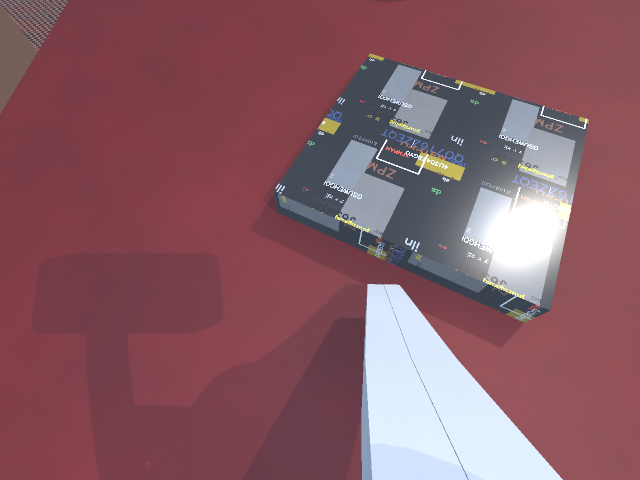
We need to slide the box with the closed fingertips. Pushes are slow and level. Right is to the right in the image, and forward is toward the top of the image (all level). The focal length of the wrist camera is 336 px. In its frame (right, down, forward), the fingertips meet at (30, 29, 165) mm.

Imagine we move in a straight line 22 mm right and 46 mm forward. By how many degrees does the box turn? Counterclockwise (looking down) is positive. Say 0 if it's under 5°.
0

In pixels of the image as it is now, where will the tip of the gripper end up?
(414, 218)

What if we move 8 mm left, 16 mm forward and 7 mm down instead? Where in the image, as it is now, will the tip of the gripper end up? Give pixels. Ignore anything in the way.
(361, 274)

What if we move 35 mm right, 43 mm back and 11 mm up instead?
(482, 391)

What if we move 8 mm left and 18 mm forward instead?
(363, 264)

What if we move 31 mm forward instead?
(376, 242)
